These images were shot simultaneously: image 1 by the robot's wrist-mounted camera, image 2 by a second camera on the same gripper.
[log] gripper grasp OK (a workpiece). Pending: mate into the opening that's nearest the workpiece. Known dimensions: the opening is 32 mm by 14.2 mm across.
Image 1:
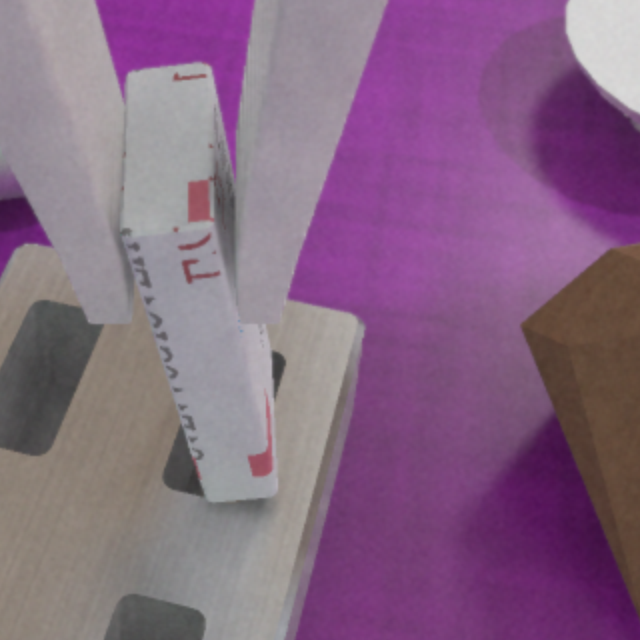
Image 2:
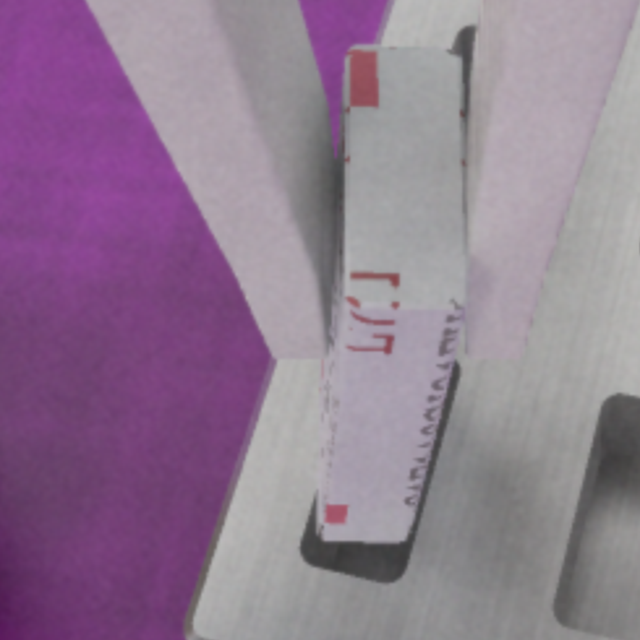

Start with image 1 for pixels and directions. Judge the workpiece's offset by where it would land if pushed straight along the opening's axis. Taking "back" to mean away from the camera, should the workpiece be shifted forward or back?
back
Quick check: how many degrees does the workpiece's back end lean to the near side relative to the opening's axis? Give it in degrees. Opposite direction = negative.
+3
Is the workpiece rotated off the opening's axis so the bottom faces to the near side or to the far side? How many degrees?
far side, 3°
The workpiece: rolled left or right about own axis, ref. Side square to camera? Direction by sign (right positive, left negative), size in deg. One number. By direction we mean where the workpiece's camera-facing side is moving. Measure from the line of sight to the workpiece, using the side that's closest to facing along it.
-11
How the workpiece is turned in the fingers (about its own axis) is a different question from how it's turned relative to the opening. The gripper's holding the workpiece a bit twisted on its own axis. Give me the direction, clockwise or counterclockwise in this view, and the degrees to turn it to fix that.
Clockwise, 2°
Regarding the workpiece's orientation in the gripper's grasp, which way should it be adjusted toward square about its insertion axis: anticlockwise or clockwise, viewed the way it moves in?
Clockwise
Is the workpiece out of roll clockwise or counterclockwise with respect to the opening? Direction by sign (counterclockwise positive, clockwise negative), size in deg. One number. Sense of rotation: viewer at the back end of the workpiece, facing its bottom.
+16
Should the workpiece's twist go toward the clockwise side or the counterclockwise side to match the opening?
clockwise
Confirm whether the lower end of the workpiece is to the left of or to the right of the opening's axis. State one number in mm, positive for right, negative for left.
+2.3
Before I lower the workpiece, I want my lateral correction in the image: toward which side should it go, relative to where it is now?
The left.
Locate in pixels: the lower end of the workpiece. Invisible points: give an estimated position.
[239, 421]
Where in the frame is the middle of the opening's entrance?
[226, 417]
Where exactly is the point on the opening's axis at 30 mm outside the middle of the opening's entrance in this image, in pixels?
[230, 303]
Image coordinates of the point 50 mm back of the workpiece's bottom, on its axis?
[190, 231]
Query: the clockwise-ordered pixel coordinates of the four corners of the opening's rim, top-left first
[211, 336], [289, 354], [242, 506], [158, 486]
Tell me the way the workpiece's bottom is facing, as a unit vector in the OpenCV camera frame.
[0.13, 0.64, 0.76]
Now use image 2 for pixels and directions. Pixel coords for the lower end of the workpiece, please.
[363, 433]
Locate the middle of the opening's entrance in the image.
[381, 457]
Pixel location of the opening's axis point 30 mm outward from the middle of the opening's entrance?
[356, 375]
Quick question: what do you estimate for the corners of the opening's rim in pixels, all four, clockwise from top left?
[363, 335], [465, 358], [401, 588], [294, 562]
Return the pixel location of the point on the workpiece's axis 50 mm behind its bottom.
[392, 255]
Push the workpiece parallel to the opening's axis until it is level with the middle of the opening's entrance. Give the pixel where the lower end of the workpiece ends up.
[365, 439]
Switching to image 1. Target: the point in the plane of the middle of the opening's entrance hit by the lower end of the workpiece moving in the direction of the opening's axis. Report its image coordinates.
[239, 430]
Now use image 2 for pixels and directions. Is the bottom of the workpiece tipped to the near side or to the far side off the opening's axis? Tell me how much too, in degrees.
0°
